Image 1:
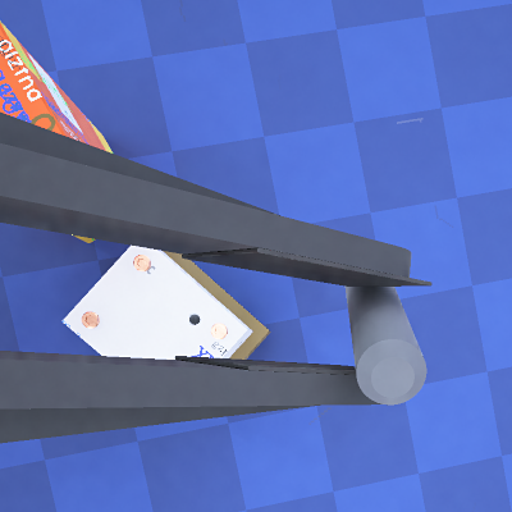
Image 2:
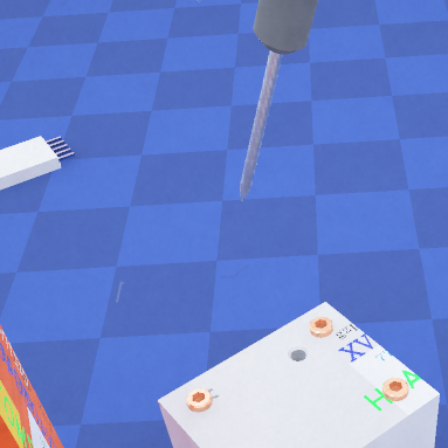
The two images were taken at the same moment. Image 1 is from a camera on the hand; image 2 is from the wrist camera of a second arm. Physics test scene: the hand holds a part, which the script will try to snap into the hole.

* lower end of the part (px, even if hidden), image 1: x=357, y=244
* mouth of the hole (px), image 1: x=194, y=319
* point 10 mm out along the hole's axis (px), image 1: x=189, y=318
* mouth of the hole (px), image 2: x=298, y=353
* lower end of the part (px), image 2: x=242, y=200
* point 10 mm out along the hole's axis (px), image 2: x=293, y=314
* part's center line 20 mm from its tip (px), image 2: x=258, y=128
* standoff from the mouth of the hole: 0 mm
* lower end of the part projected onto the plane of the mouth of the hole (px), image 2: x=242, y=201
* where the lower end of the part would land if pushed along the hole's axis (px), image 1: x=357, y=244
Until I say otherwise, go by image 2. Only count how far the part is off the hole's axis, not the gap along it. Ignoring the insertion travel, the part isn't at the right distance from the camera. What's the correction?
Bring it closer to the camera.
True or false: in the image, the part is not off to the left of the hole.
False
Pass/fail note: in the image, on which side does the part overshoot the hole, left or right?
Left
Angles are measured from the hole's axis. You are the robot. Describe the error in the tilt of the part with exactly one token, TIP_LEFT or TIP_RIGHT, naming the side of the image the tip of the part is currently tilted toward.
TIP_LEFT
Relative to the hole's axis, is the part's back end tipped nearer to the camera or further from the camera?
nearer
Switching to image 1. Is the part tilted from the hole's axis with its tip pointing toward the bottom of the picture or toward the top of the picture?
up
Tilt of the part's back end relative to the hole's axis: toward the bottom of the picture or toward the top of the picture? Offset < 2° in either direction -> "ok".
down
